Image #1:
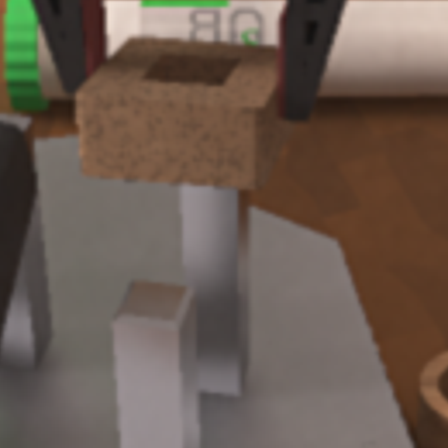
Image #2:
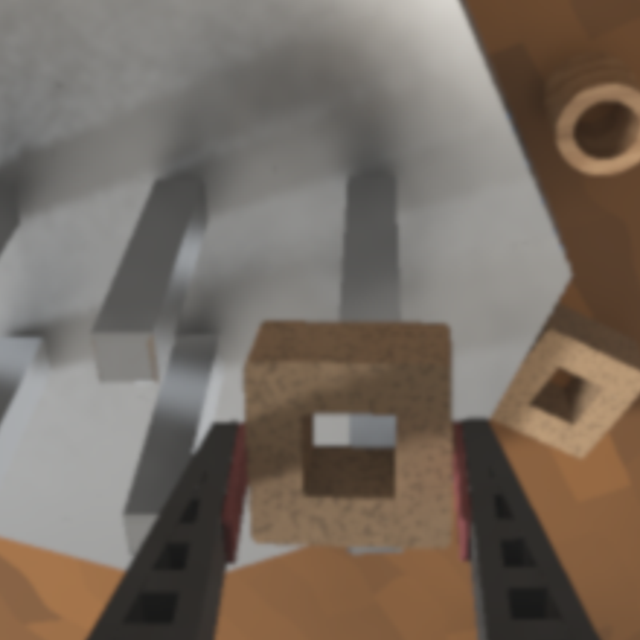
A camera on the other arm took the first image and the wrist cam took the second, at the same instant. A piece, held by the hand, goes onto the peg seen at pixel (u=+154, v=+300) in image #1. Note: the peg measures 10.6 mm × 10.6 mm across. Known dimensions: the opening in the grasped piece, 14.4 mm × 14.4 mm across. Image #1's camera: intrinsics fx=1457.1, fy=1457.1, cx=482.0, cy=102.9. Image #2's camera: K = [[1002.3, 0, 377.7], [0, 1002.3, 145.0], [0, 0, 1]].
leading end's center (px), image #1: (193, 148)
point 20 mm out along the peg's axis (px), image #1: (149, 200)
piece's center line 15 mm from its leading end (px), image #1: (192, 69)
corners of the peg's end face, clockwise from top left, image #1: (135, 280), (187, 286), (173, 321), (120, 314)
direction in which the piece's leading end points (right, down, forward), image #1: [-0.05, 0.93, 0.36]
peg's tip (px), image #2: (374, 537)
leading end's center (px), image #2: (356, 407)
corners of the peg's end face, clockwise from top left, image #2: (351, 520), (397, 520), (397, 553), (352, 553)
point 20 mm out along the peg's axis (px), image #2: (374, 630)
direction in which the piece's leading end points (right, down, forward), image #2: [0.05, -0.25, 0.97]
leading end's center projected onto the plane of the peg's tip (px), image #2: (356, 387)
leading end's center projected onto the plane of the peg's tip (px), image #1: (194, 170)
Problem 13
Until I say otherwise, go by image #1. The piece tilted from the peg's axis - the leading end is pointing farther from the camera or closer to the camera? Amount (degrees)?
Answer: closer, 12.1°
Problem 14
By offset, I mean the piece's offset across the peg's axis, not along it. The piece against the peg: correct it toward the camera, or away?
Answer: toward the camera
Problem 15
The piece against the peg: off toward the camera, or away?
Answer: away
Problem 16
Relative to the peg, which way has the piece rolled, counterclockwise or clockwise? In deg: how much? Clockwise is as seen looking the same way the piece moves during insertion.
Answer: 0.0°
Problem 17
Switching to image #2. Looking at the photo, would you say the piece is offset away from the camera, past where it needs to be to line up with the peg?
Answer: No
